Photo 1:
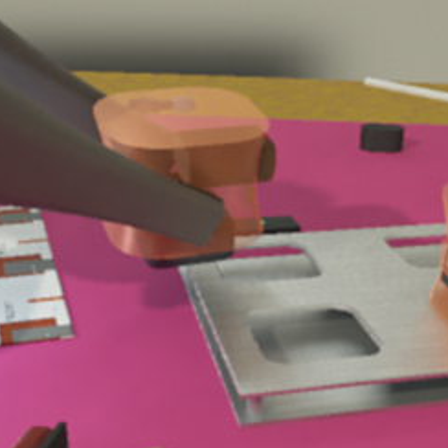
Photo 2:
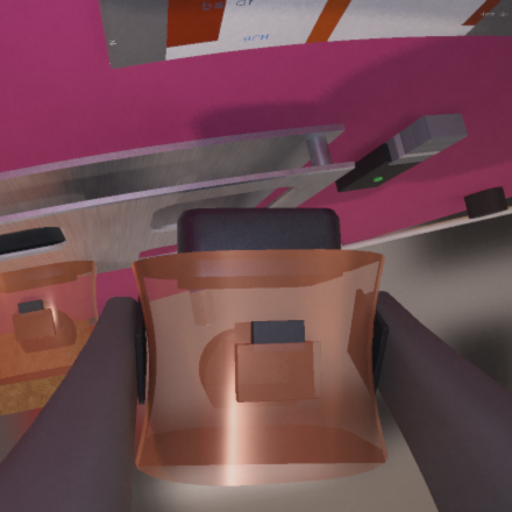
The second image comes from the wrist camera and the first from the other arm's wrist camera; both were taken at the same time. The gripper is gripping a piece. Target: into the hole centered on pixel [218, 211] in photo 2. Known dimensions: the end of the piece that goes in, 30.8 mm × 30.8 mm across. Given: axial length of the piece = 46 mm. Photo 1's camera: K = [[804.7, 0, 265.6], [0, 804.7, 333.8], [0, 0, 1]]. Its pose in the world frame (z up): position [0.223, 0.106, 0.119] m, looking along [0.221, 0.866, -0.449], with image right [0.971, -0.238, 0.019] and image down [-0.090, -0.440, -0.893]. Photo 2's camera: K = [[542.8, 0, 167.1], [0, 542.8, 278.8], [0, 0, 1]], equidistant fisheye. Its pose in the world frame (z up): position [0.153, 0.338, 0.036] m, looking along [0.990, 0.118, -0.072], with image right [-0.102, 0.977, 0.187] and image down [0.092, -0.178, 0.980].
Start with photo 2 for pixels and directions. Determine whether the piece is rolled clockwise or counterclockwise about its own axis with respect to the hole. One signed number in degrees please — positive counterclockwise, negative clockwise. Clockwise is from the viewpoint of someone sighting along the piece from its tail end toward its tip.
6.7
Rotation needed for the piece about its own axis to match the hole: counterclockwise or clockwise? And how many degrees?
Clockwise, 6.7°
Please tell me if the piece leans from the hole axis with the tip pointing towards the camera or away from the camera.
Away
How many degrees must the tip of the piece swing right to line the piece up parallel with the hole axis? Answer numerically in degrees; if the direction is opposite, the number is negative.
-9.4
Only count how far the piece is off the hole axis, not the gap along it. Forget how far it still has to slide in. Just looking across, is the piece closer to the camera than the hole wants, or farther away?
closer
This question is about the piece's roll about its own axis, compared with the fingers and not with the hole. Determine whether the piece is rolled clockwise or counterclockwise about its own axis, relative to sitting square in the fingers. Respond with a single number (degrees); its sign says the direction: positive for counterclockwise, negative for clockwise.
0.7
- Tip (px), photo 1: [181, 243]
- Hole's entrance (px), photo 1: [265, 260]
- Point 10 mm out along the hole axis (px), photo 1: [266, 234]
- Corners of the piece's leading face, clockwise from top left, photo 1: [130, 228], [209, 219], [234, 259], [150, 270]
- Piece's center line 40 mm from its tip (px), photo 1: [181, 134]
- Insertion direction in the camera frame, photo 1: [-0.02, 0.89, 0.45]
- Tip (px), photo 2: [251, 223]
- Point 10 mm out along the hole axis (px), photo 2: [225, 248]
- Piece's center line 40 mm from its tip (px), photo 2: [255, 418]
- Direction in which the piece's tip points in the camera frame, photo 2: [-0.02, -1.00, 0.09]
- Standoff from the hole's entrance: 9.1 mm
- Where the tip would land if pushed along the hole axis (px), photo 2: [242, 181]
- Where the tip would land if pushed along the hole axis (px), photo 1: [182, 268]
